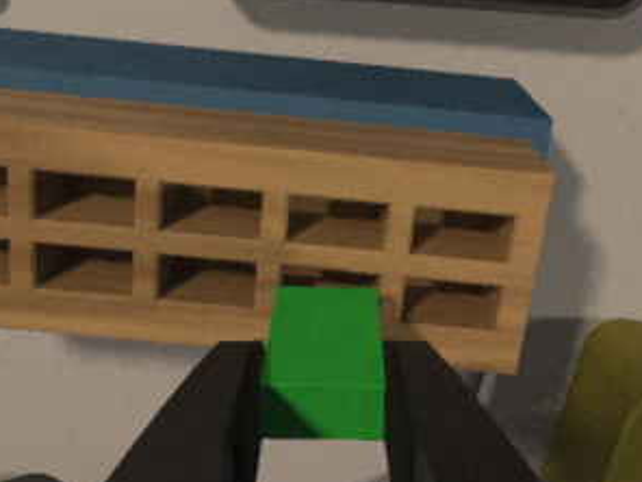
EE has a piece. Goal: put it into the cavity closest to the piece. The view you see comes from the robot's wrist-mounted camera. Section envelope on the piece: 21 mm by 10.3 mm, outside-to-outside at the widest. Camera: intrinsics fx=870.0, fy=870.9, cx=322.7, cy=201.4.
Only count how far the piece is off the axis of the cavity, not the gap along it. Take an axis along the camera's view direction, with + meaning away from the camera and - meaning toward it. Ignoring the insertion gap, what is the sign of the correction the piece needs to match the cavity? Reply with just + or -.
+

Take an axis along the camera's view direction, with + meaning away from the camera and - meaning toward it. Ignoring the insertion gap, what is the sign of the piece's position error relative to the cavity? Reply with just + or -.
-

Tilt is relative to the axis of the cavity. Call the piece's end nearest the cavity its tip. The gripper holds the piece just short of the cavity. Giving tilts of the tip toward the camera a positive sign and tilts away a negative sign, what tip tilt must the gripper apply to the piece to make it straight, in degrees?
+3.1°

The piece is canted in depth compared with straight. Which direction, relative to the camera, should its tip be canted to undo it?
Toward the camera

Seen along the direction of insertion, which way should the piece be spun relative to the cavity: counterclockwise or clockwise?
It should be spun clockwise.

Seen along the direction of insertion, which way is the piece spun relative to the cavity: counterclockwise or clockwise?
It's spun counterclockwise.
